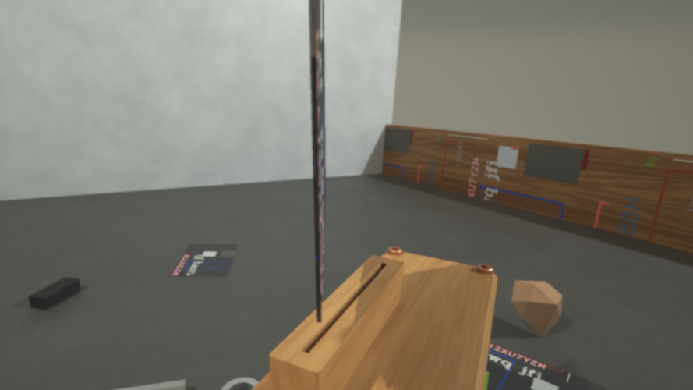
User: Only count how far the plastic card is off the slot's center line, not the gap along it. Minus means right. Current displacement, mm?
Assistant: 8.9 mm
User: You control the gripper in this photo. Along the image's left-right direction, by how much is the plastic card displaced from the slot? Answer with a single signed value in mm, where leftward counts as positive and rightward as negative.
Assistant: +8.9 mm
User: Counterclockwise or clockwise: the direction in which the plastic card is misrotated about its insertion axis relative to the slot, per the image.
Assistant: counterclockwise
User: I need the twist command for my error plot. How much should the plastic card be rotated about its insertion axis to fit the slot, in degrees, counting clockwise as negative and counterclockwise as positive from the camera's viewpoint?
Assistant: -25°
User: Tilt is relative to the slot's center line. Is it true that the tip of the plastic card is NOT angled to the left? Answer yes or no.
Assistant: yes
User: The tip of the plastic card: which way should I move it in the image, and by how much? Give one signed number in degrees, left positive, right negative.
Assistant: 2°
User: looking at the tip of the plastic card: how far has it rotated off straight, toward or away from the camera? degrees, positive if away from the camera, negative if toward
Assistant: +13°
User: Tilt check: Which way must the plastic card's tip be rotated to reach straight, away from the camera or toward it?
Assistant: The tip must be rotated 13° toward the camera.
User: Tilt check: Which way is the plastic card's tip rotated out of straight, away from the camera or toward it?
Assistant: The tip is rotated 13° away from the camera.
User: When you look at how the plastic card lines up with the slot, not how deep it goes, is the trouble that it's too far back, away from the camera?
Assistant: No
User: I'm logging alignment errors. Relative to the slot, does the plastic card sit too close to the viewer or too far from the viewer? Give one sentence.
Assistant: It sits too close to the viewer.
